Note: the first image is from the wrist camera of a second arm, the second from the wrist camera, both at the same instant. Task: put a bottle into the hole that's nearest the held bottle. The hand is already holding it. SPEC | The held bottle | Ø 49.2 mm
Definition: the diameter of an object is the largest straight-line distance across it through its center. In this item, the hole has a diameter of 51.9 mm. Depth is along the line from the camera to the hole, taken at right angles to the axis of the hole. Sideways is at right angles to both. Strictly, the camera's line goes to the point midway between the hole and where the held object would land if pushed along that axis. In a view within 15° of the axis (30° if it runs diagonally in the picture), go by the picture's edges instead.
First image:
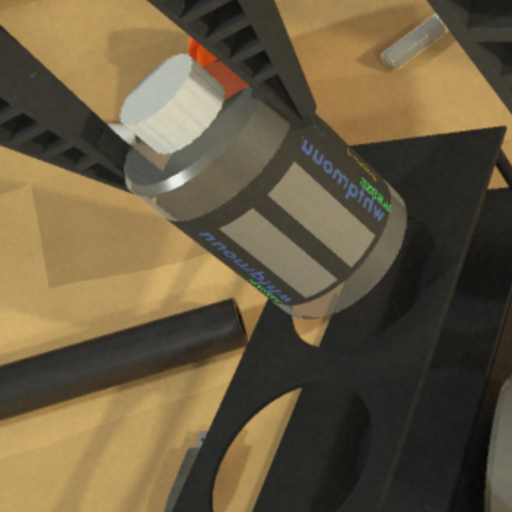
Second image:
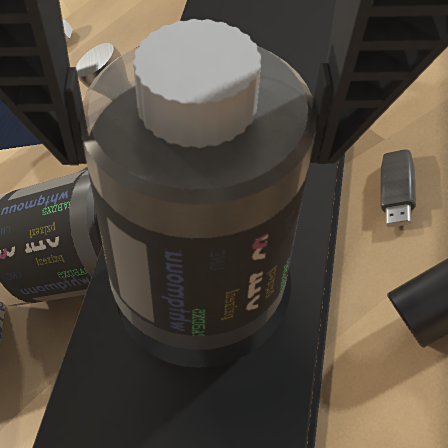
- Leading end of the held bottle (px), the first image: (345, 254)
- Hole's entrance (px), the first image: (361, 278)
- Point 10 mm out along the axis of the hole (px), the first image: (345, 259)
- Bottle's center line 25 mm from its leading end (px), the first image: (291, 207)
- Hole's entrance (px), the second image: (201, 282)
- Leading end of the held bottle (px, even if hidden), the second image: (197, 270)
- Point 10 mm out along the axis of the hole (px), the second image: (196, 265)
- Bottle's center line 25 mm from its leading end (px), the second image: (197, 218)
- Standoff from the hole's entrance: 10.2 mm
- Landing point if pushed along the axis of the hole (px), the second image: (201, 288)
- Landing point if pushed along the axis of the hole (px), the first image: (362, 273)
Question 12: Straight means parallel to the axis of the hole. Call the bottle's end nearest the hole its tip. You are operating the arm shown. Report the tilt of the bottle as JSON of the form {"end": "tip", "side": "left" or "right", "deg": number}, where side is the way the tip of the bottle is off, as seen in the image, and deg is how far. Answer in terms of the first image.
{"end": "tip", "side": "right", "deg": 7}
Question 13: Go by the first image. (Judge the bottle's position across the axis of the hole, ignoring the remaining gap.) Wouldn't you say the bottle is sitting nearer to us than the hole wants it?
No
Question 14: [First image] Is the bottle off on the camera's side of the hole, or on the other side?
the other side
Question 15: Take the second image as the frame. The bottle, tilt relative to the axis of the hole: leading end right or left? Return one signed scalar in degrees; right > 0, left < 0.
-8
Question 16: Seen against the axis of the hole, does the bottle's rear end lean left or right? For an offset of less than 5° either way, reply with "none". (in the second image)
Right
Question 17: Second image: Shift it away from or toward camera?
Away
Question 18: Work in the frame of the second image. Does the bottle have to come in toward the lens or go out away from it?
out
